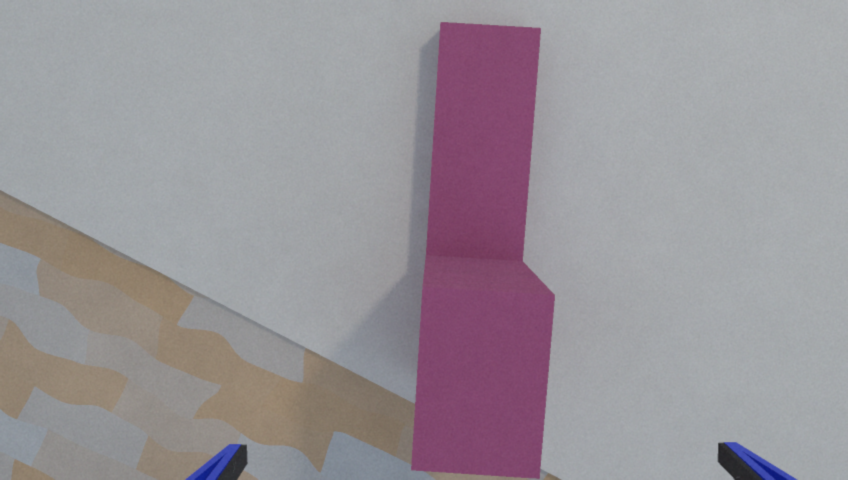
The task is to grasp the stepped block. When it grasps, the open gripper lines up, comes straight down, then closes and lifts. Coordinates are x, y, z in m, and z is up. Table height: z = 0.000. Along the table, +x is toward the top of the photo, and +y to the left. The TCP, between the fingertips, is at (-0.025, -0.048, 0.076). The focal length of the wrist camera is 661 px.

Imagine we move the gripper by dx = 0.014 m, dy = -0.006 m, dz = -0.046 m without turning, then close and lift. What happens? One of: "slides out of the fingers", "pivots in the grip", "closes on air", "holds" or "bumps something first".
holds
